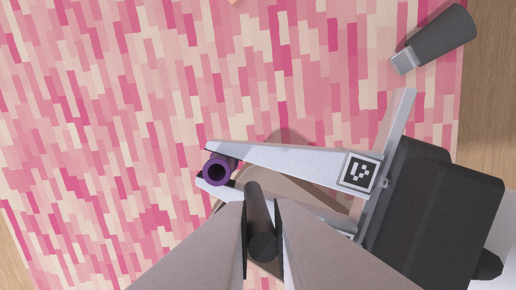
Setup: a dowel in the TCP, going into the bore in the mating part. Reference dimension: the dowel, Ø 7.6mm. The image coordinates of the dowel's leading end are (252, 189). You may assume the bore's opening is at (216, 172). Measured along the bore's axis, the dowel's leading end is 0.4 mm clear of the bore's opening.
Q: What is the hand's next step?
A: Tilt the dowel's rear end 3° to the left, pivoting on its leading end. Move the dowel 15 mm to the left and 7 mm toward the top of the picture. Then guide it straight in.

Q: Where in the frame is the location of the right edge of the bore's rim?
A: (225, 172)

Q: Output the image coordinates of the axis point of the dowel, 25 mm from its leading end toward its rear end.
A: (255, 205)

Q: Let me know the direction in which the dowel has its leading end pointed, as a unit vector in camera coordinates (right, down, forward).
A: [-0.06, -0.08, 0.99]

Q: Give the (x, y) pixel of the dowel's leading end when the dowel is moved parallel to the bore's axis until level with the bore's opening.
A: (252, 189)
